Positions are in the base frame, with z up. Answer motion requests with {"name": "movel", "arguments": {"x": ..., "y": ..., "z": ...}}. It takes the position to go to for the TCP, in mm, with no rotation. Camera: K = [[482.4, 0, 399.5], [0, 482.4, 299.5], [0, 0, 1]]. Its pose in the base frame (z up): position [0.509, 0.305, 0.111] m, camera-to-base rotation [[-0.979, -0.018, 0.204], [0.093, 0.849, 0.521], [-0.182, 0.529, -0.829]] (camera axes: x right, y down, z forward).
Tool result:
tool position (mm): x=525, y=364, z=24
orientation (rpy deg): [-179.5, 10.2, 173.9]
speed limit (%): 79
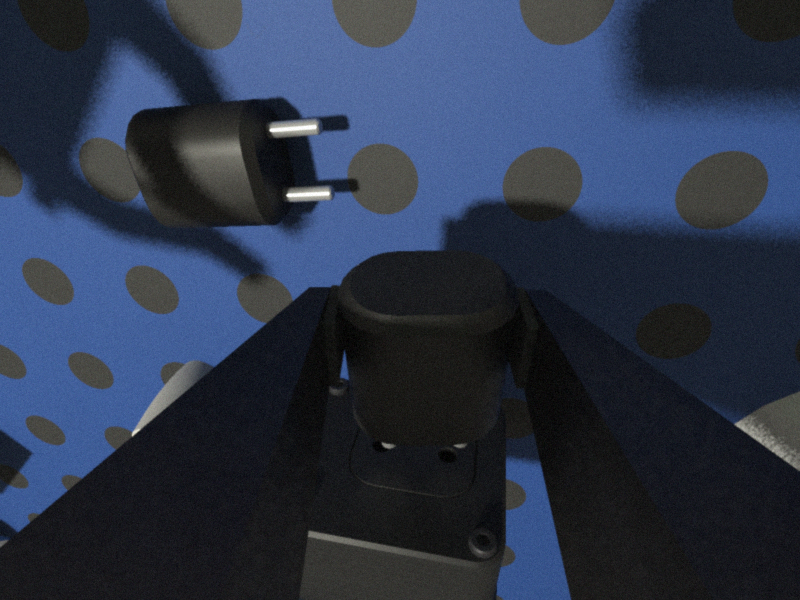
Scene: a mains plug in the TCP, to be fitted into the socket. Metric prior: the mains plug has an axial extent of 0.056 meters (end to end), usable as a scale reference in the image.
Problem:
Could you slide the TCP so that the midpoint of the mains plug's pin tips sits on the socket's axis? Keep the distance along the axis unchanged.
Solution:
{"name": "movel", "arguments": {"x": 528, "y": 364, "z": 21}}
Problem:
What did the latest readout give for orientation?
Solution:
[-179.5, 10.2, 173.9]
